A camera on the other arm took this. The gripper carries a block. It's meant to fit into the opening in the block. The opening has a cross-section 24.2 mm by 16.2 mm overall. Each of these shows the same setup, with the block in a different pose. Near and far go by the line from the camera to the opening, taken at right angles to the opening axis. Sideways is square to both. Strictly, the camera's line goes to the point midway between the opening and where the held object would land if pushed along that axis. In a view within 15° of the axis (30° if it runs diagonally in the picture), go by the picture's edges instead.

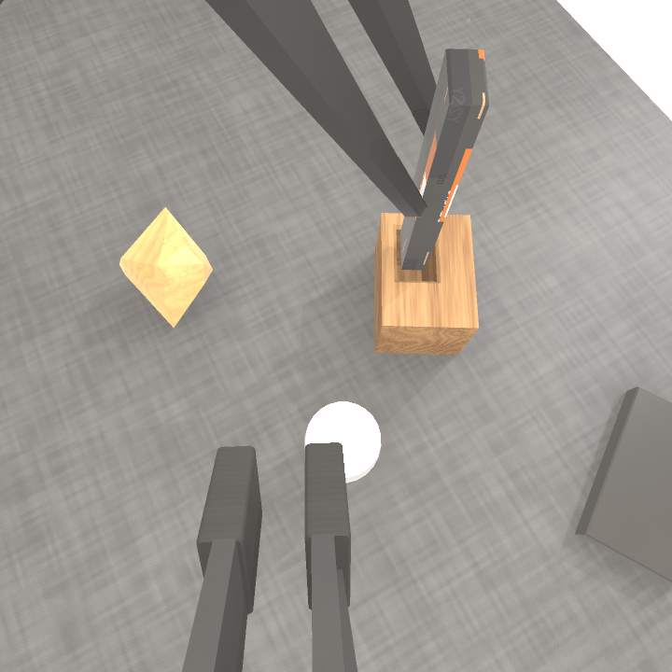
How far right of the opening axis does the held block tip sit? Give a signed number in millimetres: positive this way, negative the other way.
-1.9
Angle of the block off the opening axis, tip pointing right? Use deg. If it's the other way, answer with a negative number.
-0.1
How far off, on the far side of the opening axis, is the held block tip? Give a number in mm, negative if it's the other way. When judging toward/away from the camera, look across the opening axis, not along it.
-2.2

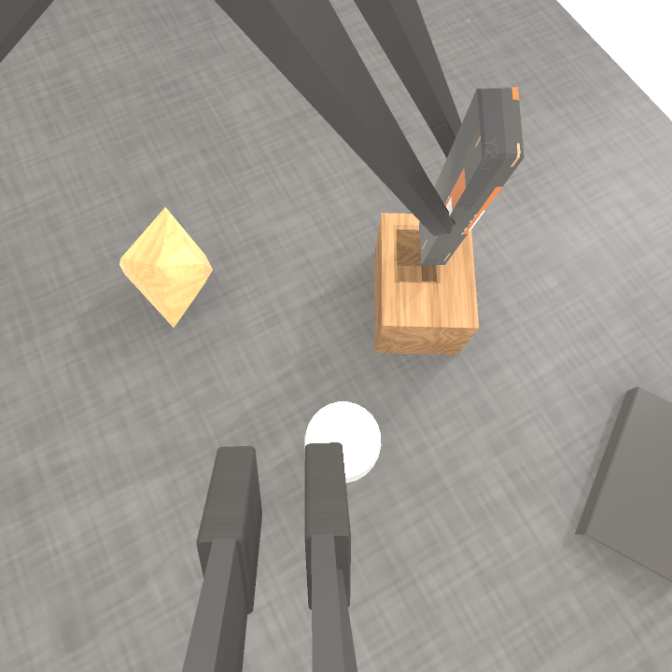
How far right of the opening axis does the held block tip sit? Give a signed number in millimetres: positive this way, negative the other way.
4.5

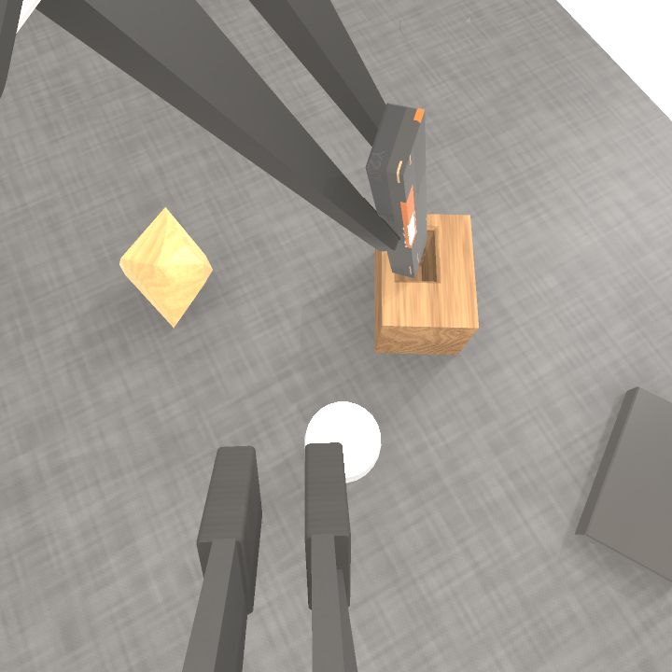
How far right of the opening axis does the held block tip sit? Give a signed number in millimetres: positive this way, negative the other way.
-2.3
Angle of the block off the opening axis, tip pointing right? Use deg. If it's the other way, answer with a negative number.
7.6
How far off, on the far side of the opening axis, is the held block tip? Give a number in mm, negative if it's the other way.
-3.7

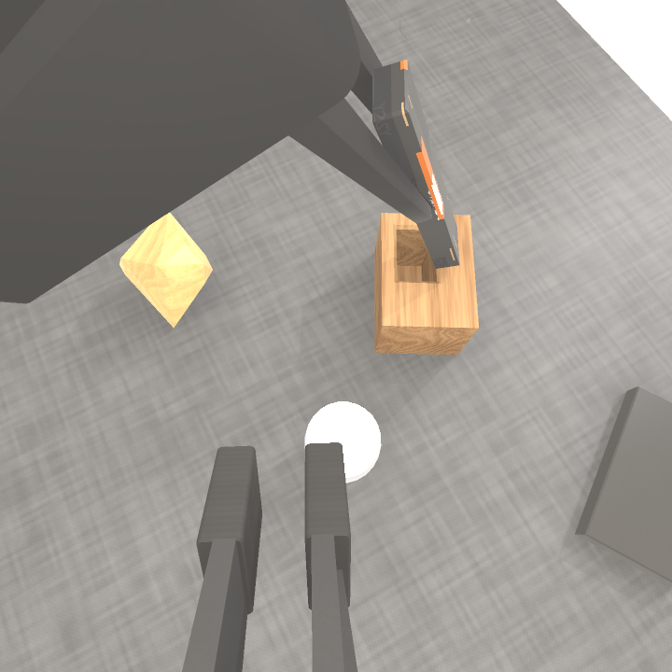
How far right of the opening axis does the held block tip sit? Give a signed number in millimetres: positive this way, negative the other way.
10.9
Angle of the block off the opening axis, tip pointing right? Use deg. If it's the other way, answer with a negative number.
20.3
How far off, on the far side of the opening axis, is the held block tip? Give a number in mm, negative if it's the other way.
4.7
